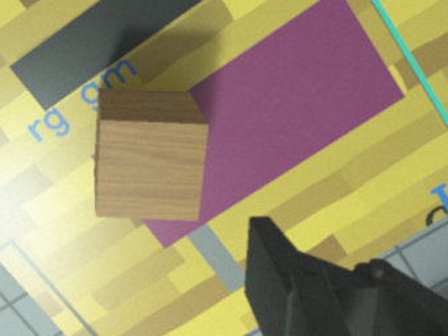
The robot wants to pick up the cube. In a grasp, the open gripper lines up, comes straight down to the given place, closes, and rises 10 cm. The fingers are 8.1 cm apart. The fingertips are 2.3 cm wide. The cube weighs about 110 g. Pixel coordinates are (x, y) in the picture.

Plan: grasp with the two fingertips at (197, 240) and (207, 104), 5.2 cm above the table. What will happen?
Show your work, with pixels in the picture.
Way in: clear.
The fingers overlap it by 0.4 cm from their tips.
Width at the pads: 5.6 cm
Once gripped, the pads press on it head-on.
Weight: about 110 g
Center of mass: (145, 150), 2.4 cm horizontally from the middle of where it's gripped
The pads can hold that.
Answer: It's held firmly, and lifts cleanly.
